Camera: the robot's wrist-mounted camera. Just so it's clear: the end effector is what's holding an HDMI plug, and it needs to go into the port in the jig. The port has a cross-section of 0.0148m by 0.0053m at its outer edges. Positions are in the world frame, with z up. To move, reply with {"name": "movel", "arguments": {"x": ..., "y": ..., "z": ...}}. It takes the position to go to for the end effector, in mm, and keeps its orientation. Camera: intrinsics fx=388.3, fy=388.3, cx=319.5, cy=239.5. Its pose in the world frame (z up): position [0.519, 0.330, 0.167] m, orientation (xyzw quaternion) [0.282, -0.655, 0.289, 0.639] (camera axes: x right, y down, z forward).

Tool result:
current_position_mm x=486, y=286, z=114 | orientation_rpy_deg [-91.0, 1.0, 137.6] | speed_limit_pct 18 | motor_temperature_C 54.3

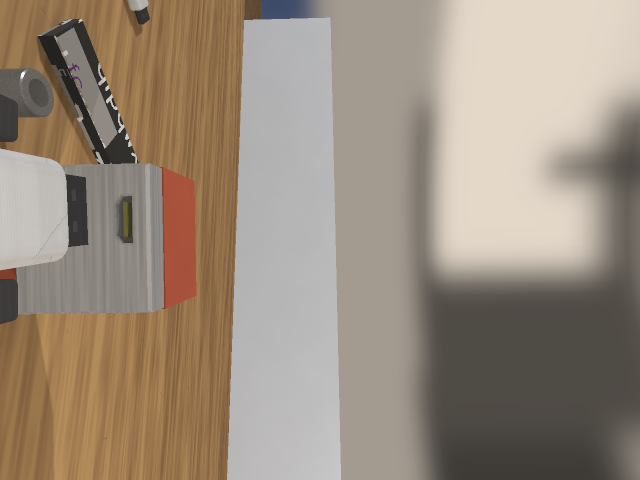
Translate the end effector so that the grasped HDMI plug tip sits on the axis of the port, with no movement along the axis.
{"name": "movel", "arguments": {"x": 486, "y": 286, "z": 103}}
